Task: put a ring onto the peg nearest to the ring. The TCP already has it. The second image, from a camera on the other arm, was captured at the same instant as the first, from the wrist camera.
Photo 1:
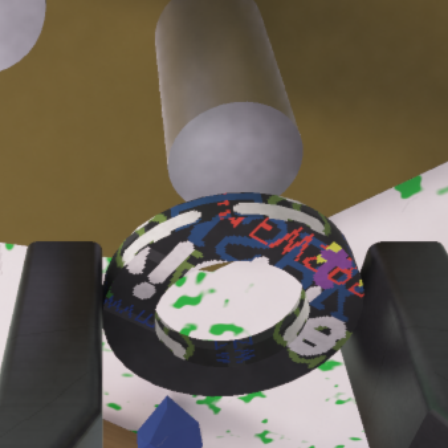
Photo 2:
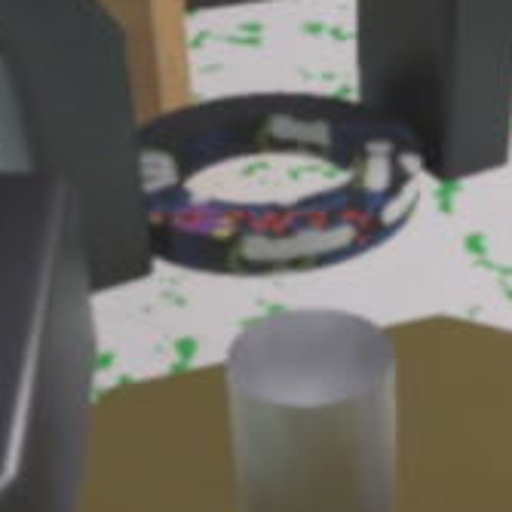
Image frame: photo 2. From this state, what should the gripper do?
Move the ring 3.7 mm right and 10.7 mm towards the camera. Then push it straight on.

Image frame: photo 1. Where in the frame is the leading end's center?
(226, 291)

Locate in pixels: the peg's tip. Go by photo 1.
(234, 161)

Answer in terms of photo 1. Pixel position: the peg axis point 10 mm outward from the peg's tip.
(244, 207)

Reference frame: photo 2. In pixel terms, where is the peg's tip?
(309, 354)

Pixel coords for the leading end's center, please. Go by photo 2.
(266, 197)

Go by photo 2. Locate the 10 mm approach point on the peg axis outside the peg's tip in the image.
(305, 276)

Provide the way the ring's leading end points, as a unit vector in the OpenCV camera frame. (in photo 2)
[0.05, 0.83, 0.55]

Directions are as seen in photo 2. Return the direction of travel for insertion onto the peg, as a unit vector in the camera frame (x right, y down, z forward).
[0.05, 0.83, 0.55]

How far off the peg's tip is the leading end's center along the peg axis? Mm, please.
13.9 mm

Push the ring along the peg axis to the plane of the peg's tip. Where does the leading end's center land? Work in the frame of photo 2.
(273, 302)

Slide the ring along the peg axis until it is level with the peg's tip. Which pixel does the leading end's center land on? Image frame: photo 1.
(215, 225)
